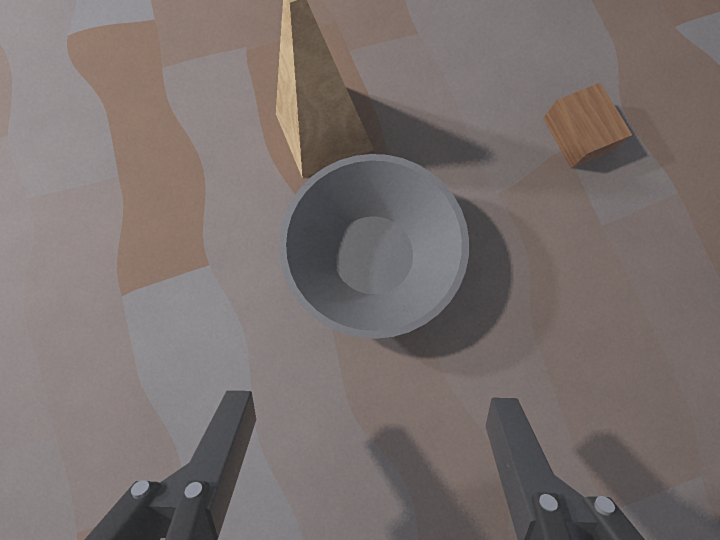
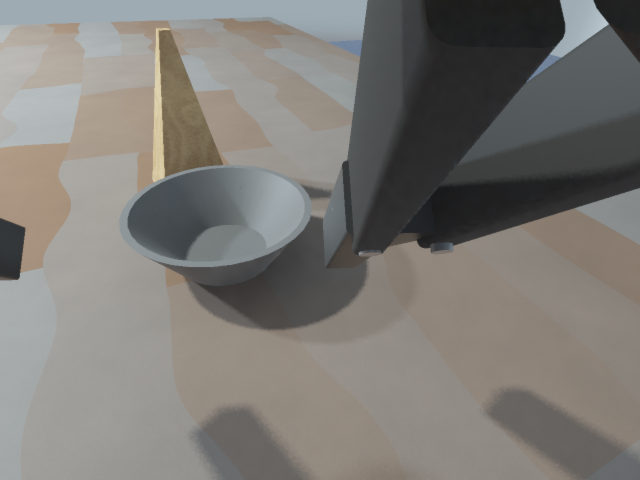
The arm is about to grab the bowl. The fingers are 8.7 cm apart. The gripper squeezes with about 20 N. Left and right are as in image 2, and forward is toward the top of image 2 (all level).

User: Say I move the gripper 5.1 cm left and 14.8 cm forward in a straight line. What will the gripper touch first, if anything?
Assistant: Nothing
